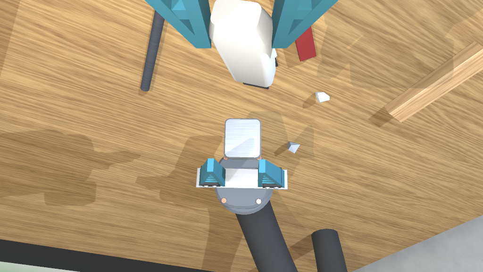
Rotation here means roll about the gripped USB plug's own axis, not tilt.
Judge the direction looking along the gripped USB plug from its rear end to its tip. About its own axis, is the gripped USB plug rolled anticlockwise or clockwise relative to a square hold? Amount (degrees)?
15 degrees clockwise
